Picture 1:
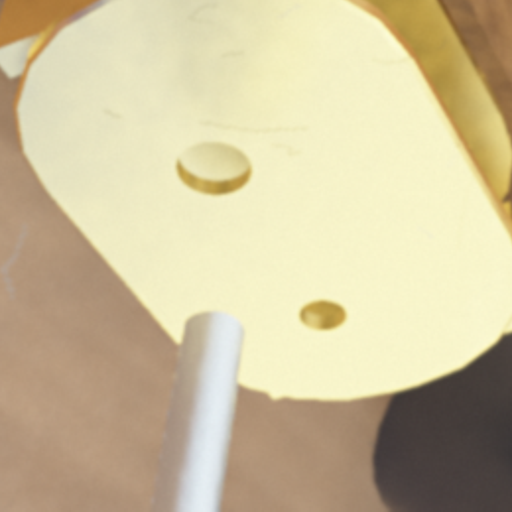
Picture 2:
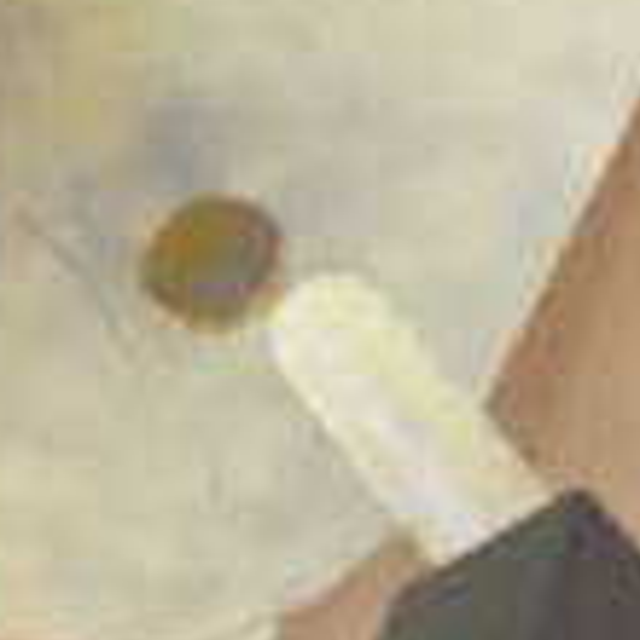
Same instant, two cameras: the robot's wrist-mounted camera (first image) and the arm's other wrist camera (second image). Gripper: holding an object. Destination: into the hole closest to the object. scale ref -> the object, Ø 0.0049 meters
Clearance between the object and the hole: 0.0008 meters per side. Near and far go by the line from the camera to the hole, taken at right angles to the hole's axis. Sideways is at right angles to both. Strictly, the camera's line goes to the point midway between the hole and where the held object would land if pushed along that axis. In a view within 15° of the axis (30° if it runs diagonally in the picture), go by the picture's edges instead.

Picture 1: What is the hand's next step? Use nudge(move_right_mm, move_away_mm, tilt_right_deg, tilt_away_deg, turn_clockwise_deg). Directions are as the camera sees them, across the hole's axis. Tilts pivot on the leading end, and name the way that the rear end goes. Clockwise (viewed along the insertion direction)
nudge(-1.3, -2.6, 3, -3, 0)
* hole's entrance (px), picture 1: [214, 169]
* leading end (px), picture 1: [215, 325]
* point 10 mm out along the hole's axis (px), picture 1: [205, 258]
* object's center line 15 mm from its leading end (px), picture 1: [186, 497]
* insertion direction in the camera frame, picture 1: [0.00, -0.64, 0.77]
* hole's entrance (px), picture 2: [216, 265]
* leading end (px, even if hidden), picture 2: [326, 326]
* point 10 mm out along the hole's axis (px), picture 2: [265, 347]
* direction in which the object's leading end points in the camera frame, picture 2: [-0.43, -0.28, 0.86]
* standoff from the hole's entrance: 14 mm
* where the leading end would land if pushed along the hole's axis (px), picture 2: [251, 210]
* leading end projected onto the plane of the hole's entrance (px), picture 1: [227, 191]
